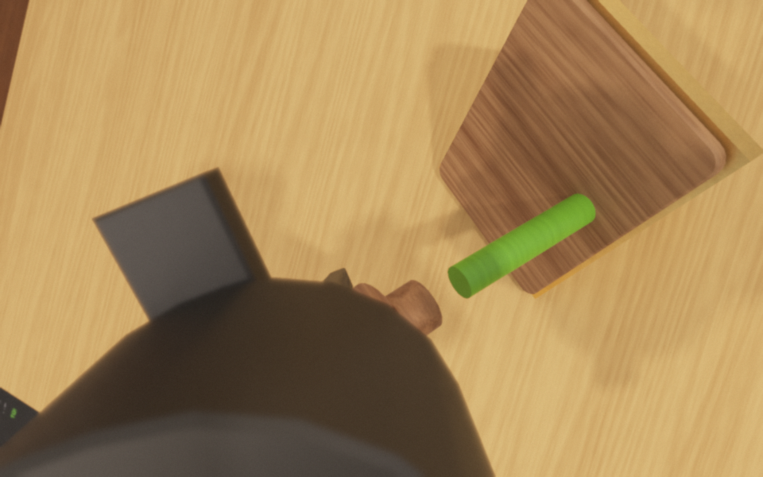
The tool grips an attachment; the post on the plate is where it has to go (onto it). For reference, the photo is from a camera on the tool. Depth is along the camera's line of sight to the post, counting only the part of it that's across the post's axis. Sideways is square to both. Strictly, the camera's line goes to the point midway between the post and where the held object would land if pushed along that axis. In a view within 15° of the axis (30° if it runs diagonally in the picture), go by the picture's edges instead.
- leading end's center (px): (425, 302)
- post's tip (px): (459, 282)
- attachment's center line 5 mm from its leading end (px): (411, 312)
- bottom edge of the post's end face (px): (468, 298)
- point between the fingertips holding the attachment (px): (365, 332)
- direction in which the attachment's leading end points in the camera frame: [0.81, -0.47, 0.35]
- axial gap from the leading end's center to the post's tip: 12.3 mm
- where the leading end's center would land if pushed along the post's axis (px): (459, 282)
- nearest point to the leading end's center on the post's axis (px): (425, 303)
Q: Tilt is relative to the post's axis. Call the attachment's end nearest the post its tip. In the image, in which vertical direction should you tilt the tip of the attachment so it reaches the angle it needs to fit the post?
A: Down
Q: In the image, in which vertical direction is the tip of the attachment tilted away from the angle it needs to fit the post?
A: Up
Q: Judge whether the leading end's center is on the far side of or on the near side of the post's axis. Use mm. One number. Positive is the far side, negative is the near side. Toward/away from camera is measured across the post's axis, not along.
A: -0.2
